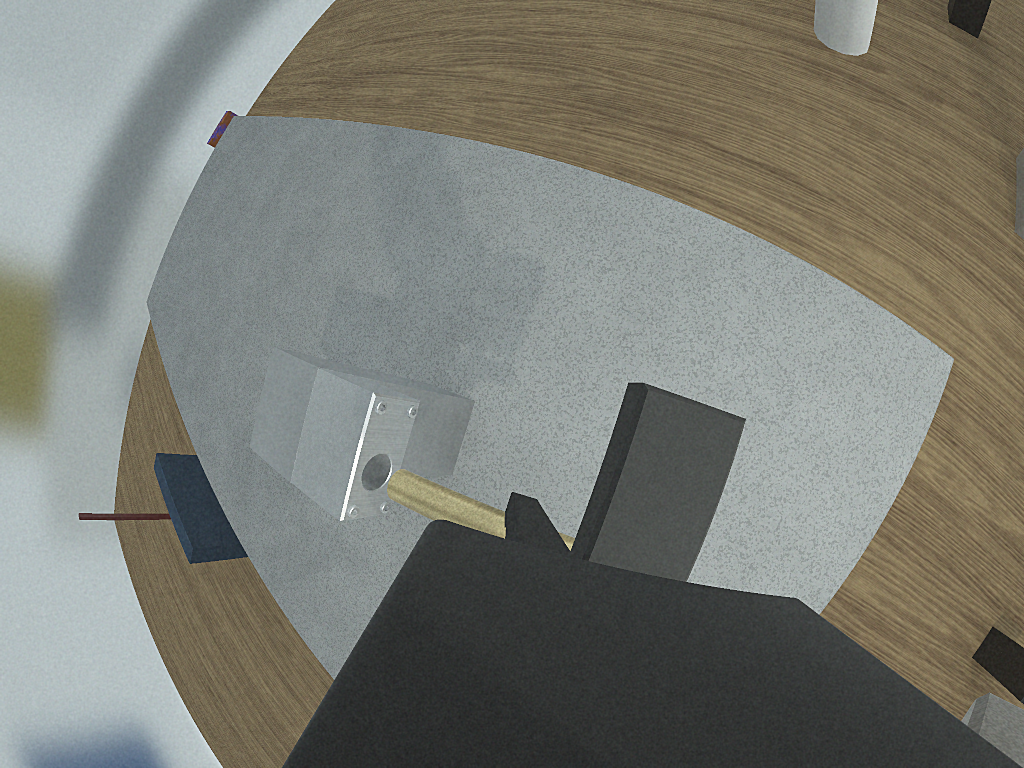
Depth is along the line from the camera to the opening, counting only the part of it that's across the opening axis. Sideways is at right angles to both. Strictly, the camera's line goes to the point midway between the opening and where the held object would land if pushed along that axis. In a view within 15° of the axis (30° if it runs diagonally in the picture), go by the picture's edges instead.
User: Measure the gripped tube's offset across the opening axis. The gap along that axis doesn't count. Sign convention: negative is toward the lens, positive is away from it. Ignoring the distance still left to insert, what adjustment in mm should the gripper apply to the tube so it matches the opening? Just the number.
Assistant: 6.3
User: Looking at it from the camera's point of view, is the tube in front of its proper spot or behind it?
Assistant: front
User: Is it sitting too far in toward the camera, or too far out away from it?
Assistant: Too far in toward the camera
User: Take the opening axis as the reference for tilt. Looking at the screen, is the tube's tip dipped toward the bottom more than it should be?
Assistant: Yes
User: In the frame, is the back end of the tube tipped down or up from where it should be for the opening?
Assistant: up
